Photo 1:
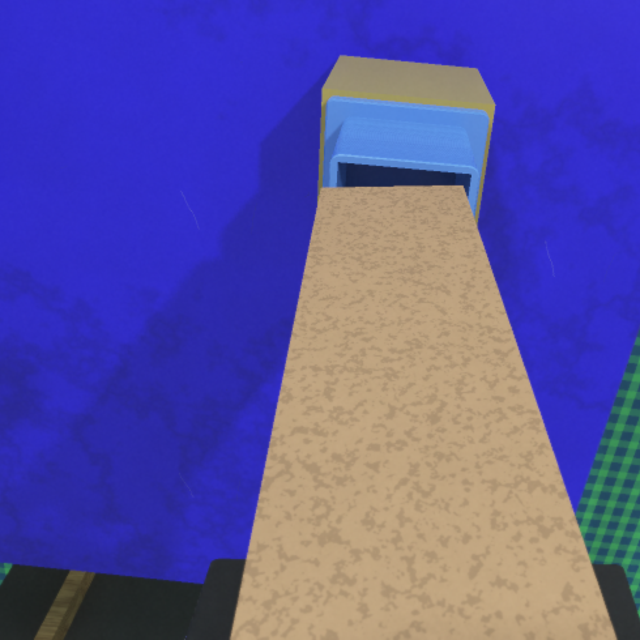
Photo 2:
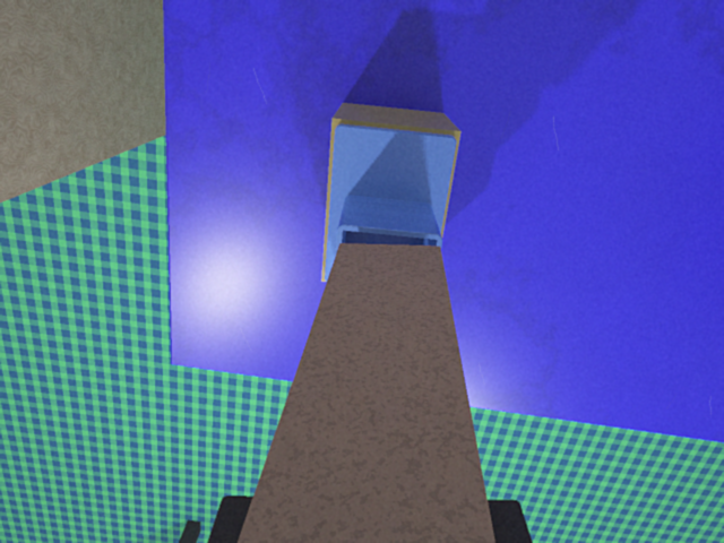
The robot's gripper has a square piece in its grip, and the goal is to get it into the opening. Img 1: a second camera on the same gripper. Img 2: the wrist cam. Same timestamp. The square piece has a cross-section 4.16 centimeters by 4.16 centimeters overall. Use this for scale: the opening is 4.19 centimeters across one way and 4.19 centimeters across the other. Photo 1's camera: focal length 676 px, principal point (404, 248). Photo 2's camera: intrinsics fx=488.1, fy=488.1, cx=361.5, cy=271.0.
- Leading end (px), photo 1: (393, 250)
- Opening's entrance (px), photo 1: (398, 229)
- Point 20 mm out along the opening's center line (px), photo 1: (398, 256)
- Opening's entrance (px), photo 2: (384, 277)
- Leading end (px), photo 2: (388, 289)
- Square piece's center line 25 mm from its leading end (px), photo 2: (386, 318)
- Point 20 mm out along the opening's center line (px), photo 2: (385, 298)
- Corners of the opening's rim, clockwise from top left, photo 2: (342, 230), (437, 239), (423, 321), (335, 312)
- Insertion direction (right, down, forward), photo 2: [0.04, -0.42, 0.91]
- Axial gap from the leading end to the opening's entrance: 14 mm
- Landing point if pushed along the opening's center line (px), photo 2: (388, 276)
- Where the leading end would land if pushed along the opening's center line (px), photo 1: (393, 232)
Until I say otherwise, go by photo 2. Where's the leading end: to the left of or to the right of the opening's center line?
Right
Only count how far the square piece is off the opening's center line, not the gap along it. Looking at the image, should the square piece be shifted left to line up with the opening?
Yes
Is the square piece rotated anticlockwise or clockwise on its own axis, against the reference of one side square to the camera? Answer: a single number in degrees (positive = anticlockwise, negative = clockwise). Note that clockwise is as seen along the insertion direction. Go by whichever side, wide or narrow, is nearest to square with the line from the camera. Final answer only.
2
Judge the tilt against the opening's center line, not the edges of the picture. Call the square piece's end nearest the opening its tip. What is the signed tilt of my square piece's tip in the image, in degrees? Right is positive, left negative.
3°
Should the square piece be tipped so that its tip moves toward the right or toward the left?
Its tip should move toward the left.
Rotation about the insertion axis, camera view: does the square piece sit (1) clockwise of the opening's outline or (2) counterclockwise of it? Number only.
2
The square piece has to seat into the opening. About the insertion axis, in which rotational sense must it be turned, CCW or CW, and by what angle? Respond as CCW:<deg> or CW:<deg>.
CW:6
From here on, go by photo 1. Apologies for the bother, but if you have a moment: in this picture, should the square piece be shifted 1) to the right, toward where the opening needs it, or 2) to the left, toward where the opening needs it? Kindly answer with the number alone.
1
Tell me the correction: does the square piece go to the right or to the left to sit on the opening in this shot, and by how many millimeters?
To the right, 2 millimeters
